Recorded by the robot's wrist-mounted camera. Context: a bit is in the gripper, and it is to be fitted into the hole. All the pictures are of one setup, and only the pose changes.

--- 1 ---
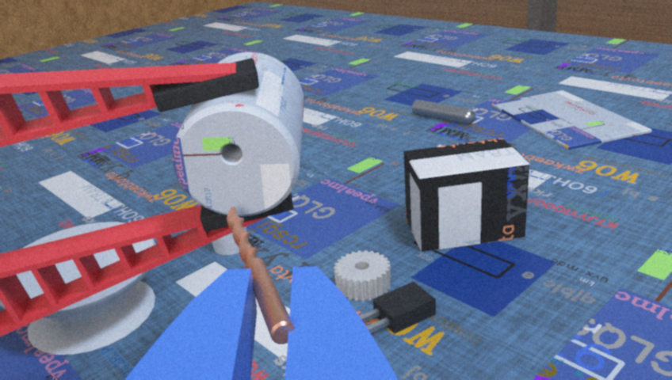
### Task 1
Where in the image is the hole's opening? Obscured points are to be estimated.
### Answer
(231, 154)
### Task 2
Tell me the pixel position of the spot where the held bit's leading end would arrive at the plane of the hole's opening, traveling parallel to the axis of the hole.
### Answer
(234, 206)

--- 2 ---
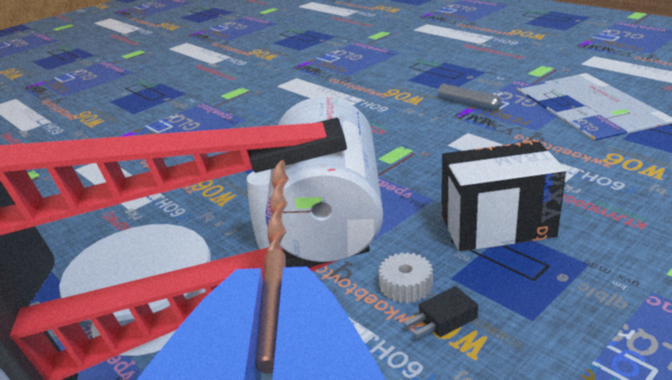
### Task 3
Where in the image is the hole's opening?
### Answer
(321, 211)
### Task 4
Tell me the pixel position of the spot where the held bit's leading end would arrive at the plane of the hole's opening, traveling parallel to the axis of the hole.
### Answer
(281, 161)

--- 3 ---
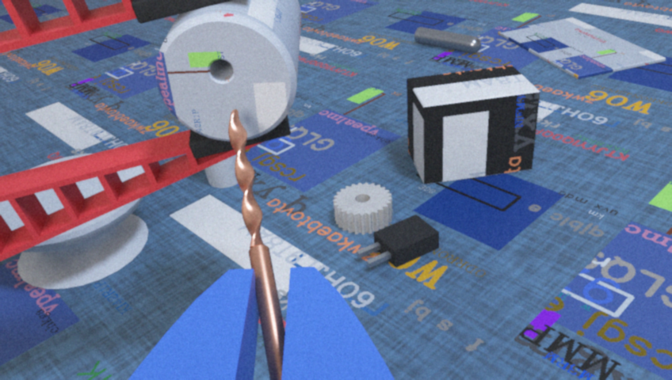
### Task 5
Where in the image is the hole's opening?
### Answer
(221, 71)
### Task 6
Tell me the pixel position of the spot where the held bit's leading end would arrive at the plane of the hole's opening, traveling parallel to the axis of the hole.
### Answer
(236, 105)

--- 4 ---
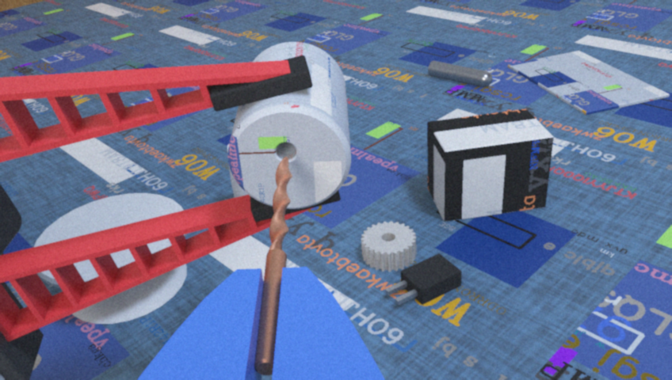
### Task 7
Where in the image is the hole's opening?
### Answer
(286, 152)
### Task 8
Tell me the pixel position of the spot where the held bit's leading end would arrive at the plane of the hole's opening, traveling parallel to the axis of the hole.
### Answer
(286, 152)

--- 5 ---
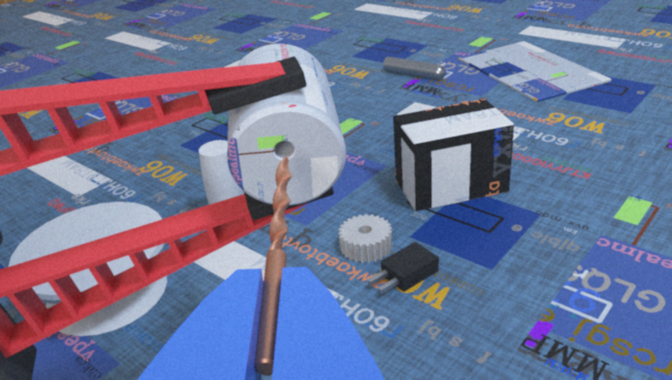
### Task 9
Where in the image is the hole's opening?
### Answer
(284, 150)
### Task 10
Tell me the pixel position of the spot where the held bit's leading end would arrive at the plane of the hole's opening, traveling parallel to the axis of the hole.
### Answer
(282, 142)
